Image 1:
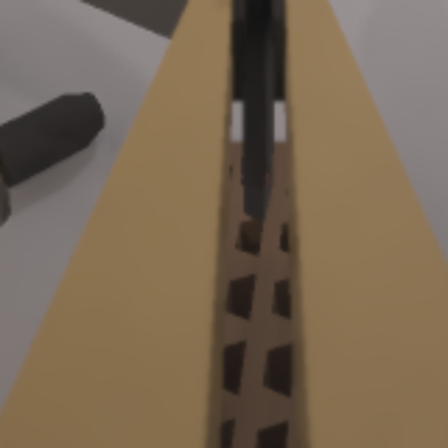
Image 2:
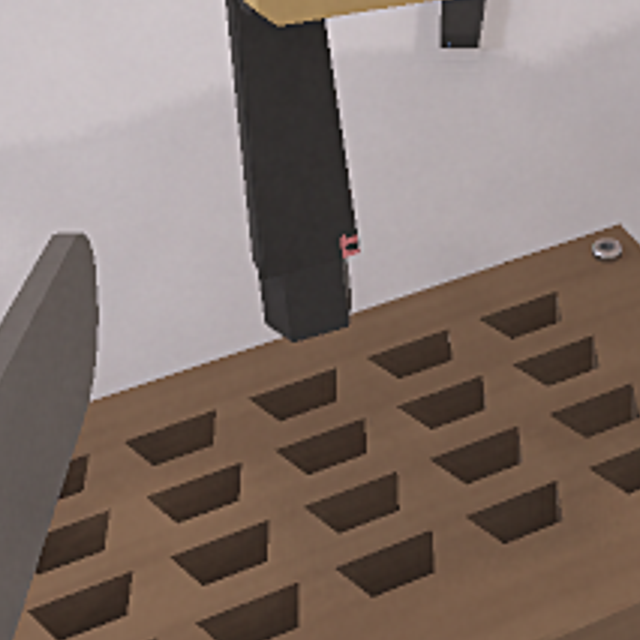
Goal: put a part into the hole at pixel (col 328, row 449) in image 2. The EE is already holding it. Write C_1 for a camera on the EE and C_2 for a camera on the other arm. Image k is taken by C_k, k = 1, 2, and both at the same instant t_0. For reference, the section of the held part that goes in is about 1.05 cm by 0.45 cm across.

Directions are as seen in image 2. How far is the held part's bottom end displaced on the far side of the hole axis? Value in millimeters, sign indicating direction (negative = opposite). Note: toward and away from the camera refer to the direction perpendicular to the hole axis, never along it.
-4.5
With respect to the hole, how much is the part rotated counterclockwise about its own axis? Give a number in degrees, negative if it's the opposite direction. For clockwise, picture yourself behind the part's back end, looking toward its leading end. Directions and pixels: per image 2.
-4
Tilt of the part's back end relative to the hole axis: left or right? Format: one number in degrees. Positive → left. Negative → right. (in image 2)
1
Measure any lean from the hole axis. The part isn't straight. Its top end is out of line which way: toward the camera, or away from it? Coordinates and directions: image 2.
away
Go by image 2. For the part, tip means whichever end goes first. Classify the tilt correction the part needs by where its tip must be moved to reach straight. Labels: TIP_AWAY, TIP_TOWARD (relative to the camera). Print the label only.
TIP_AWAY
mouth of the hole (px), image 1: (286, 297)
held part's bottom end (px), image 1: (258, 203)
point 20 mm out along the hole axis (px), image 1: (279, 224)
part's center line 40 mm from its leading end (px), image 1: (258, 40)
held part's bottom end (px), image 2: (315, 324)
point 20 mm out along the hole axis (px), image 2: (316, 326)
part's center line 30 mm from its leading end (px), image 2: (285, 93)
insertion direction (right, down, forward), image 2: [0.04, 0.87, 0.50]
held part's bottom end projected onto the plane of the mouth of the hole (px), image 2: (330, 476)
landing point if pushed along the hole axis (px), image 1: (267, 291)
